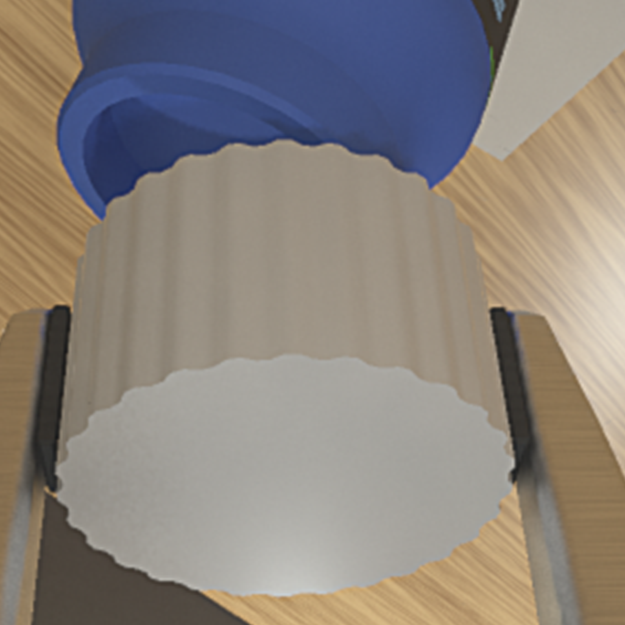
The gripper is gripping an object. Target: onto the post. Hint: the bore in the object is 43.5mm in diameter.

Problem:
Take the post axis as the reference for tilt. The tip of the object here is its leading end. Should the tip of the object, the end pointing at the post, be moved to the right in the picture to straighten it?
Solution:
Yes
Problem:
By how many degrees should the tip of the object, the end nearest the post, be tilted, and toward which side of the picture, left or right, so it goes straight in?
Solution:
17° to the right
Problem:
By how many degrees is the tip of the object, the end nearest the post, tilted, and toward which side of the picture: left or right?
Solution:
17° to the left
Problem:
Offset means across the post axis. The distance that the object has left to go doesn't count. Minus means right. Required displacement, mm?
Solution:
11.4 mm
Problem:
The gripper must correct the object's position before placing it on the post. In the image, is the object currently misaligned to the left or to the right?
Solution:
To the right
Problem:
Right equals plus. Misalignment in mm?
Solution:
11.4 mm
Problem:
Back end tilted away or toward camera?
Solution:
toward
